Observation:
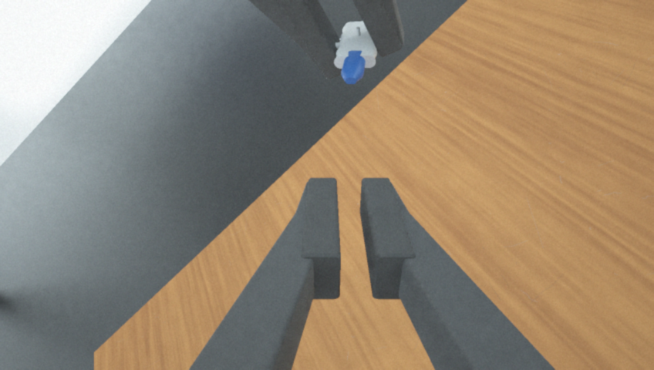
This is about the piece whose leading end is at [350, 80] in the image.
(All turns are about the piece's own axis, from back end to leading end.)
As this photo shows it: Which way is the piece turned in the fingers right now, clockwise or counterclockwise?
clockwise
